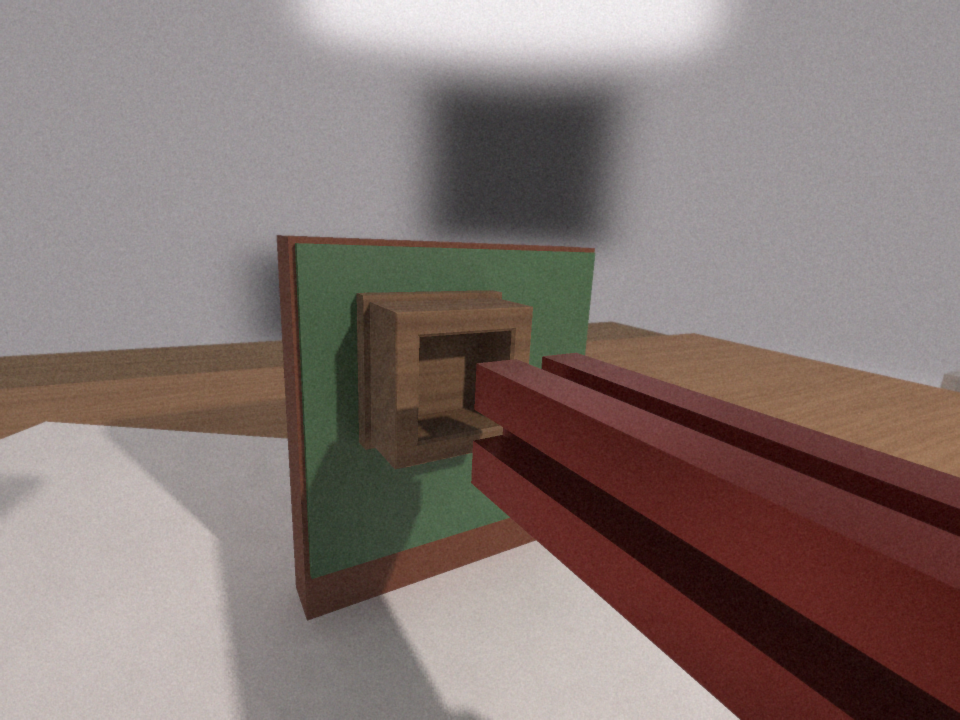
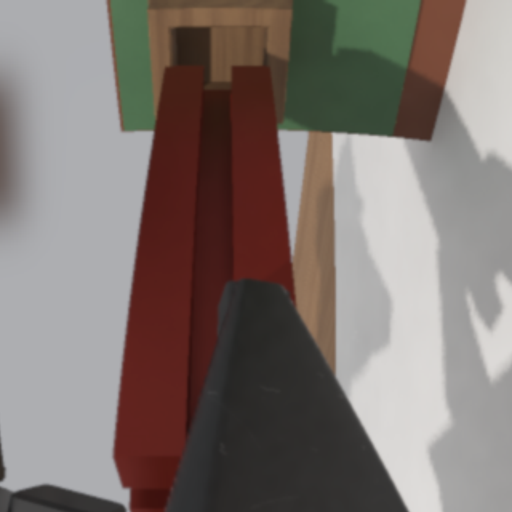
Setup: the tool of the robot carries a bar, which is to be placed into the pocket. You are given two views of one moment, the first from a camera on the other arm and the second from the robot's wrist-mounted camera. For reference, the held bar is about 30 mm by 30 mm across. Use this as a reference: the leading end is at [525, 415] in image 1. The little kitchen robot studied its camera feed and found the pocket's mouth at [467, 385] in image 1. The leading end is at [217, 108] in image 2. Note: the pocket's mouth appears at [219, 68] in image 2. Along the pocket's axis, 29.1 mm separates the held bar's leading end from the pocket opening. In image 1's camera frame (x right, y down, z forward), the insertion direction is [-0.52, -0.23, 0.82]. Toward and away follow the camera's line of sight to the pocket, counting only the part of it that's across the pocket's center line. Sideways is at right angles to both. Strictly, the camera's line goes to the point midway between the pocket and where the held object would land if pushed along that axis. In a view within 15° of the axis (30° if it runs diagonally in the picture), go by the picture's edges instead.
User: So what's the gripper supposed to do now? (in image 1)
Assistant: It's lined up and straight, so slide it straight in.
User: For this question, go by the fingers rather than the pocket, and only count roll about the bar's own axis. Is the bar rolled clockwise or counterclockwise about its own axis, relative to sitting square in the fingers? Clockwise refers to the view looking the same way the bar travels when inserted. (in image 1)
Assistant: counterclockwise
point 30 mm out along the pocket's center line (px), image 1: [527, 418]
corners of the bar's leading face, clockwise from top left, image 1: [476, 363], [576, 352], [565, 459], [471, 483]
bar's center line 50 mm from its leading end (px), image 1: [704, 514]
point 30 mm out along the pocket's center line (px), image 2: [218, 109]
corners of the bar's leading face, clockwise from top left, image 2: [164, 66], [270, 66], [265, 148], [169, 148]
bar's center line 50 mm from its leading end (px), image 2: [215, 205]
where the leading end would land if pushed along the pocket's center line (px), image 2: [218, 68]
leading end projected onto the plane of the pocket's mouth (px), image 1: [467, 383]
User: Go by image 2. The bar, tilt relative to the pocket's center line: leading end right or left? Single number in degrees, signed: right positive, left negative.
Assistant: 0
